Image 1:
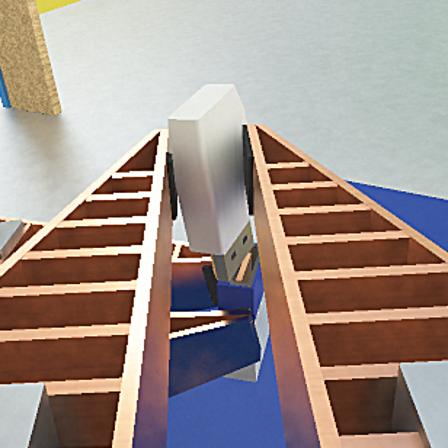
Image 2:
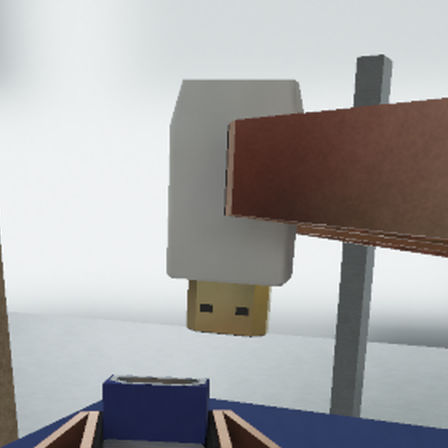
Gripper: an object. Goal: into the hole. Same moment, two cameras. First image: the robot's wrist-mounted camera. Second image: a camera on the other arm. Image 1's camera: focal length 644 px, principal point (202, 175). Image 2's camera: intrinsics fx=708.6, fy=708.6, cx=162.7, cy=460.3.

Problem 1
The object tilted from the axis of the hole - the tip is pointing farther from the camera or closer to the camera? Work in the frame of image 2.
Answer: farther

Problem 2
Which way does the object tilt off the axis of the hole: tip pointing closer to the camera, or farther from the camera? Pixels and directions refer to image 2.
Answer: farther

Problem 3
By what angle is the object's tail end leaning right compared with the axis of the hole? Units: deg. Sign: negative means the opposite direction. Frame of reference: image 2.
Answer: +1

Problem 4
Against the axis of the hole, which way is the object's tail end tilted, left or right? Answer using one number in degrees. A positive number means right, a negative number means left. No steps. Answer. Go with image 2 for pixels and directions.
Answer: +1

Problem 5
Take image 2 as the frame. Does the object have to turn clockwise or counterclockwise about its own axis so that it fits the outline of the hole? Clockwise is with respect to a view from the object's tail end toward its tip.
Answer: counterclockwise
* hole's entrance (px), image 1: (243, 263)
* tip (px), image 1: (232, 262)
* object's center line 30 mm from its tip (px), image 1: (209, 139)
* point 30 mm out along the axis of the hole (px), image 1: (239, 152)
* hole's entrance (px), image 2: (157, 380)
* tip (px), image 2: (225, 332)
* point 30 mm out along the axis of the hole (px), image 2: (160, 201)
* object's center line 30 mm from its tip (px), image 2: (237, 141)
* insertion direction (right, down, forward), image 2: [-0.02, 0.96, 0.29]
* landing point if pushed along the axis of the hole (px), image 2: (223, 383)
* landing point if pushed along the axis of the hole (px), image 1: (234, 294)

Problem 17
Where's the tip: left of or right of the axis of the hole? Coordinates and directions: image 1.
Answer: left
